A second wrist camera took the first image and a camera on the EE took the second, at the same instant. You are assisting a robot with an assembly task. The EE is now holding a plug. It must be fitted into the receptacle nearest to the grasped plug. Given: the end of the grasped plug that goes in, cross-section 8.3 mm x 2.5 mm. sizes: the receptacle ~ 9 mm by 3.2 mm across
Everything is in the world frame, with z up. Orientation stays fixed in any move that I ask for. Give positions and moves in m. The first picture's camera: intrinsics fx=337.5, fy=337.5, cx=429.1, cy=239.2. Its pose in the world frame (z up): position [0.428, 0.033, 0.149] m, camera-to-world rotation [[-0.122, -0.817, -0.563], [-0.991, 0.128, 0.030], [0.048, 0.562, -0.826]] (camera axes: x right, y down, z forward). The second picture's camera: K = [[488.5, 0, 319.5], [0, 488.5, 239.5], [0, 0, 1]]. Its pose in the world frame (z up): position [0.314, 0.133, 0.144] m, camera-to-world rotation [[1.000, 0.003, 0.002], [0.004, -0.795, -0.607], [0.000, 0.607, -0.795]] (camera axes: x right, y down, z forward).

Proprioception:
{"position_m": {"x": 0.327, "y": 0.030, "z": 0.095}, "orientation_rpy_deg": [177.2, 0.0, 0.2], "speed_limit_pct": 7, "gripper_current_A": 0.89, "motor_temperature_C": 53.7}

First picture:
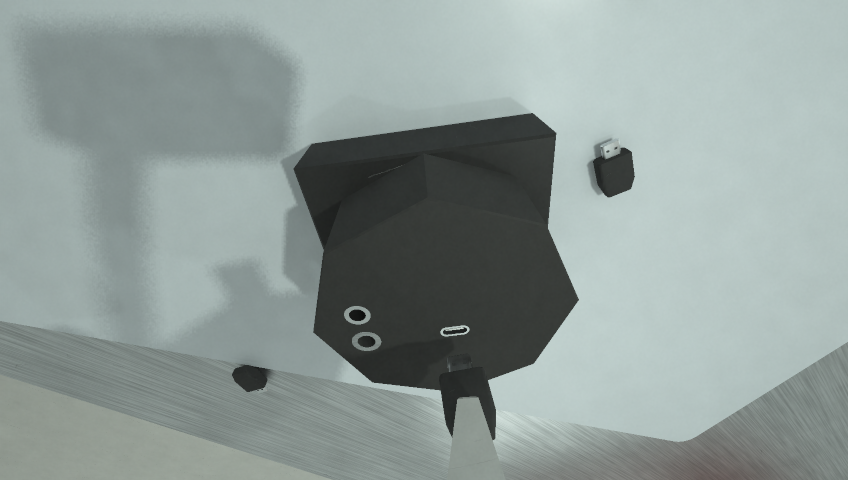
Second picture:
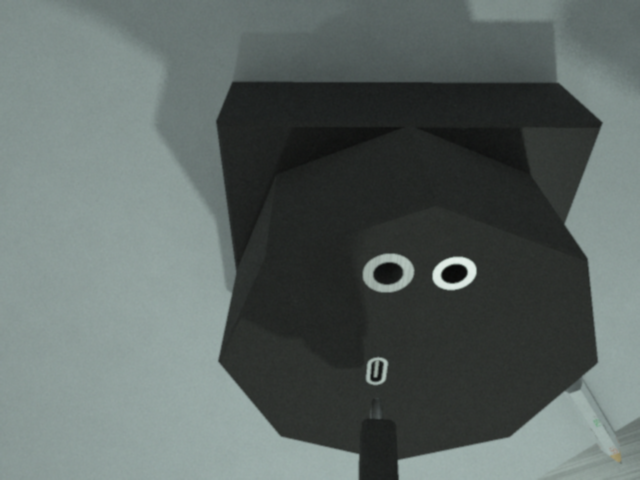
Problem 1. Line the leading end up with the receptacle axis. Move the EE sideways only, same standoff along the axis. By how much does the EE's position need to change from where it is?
{"x": 0.001, "y": 0.000, "z": 0.000}
